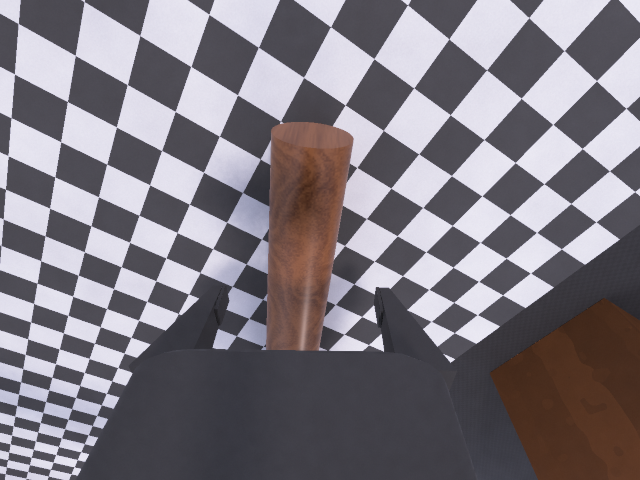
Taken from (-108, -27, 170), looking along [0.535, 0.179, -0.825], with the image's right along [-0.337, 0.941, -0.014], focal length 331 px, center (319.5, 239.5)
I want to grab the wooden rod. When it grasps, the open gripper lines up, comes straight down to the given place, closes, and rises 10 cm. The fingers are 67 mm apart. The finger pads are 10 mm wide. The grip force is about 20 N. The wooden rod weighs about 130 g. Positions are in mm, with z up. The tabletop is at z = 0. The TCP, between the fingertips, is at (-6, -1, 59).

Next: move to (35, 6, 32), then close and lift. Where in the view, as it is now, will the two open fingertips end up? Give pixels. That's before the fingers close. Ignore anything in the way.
(239, 311) and (352, 313)

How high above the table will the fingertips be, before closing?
32 mm

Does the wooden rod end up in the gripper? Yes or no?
No
